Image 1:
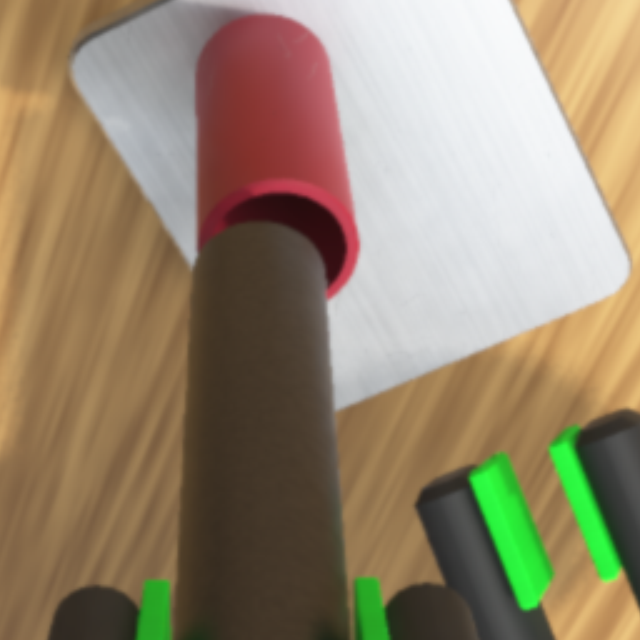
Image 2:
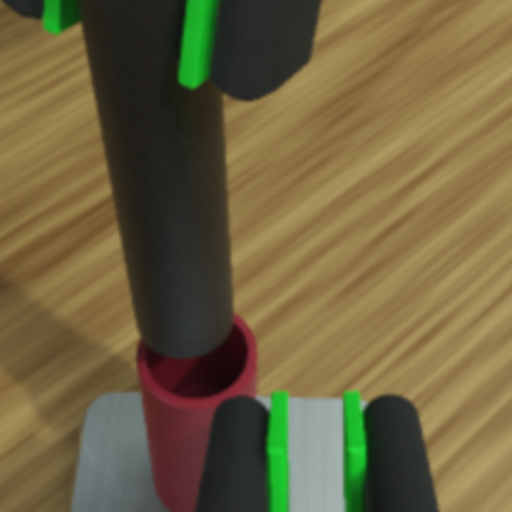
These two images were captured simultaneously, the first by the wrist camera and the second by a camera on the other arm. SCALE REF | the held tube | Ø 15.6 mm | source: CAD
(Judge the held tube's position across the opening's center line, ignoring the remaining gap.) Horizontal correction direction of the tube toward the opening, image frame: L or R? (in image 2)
R
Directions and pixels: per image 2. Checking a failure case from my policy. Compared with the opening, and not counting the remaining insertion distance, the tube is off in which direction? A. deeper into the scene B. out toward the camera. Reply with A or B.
A
